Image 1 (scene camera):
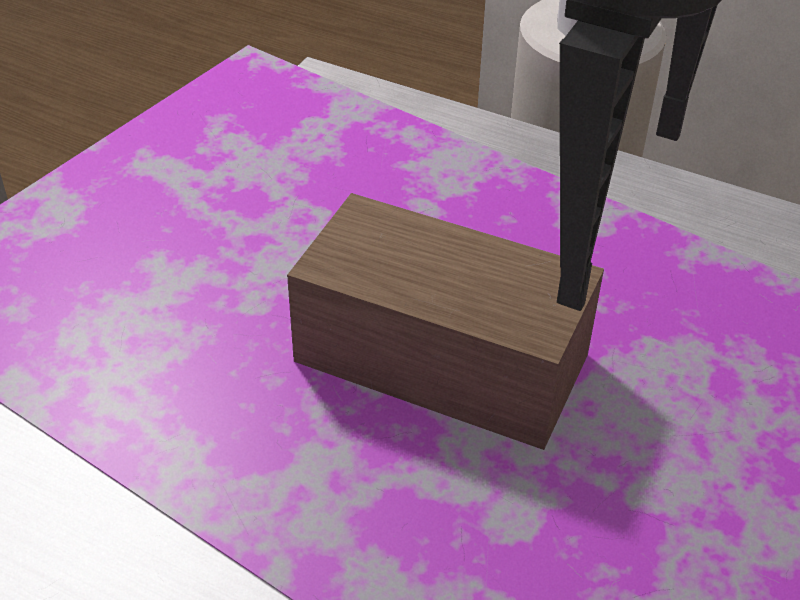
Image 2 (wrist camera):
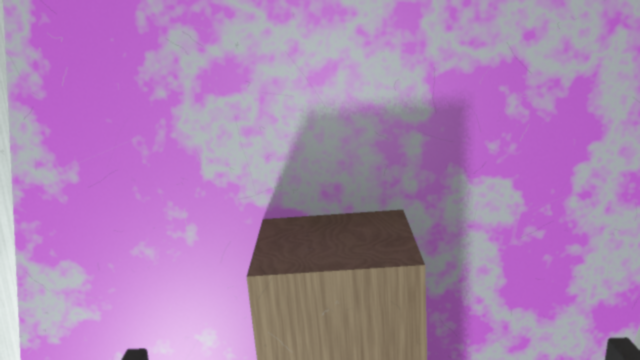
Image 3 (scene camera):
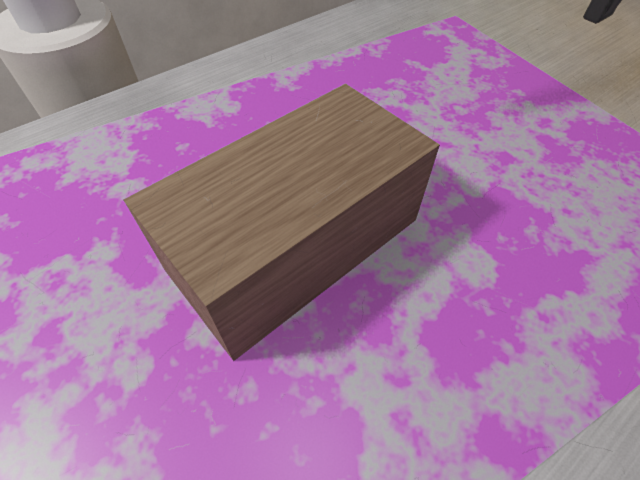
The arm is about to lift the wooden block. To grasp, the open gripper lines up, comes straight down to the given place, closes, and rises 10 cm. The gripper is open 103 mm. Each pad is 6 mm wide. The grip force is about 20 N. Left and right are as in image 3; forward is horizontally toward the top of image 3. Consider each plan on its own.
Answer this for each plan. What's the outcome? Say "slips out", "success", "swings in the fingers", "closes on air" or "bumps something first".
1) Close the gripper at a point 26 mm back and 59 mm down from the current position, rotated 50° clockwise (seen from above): closes on air
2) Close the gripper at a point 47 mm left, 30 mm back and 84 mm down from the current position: success
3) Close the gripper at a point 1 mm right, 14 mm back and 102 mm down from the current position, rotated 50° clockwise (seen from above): slips out
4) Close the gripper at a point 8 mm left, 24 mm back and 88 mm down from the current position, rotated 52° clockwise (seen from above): slips out
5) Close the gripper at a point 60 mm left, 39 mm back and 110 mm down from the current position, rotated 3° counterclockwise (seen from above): success
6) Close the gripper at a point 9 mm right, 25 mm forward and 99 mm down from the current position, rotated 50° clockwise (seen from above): bumps something first
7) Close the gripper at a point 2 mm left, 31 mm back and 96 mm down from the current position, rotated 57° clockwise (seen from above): slips out
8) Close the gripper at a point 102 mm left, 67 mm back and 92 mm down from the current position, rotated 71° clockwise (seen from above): bumps something first
